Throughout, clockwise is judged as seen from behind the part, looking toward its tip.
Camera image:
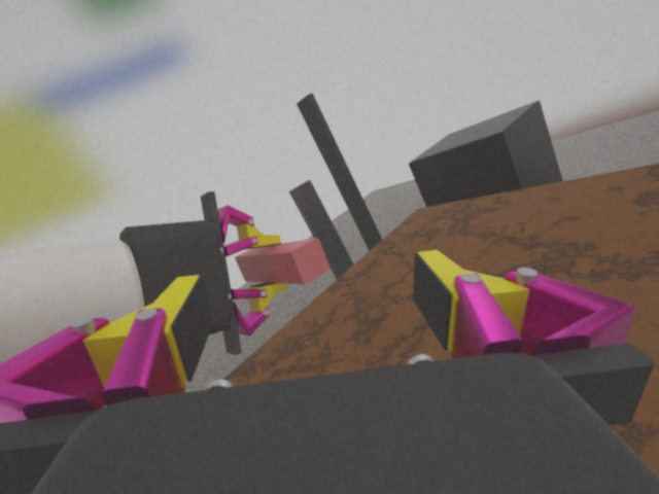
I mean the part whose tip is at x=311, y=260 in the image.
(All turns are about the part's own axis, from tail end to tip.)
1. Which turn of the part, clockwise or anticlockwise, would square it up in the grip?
Anticlockwise
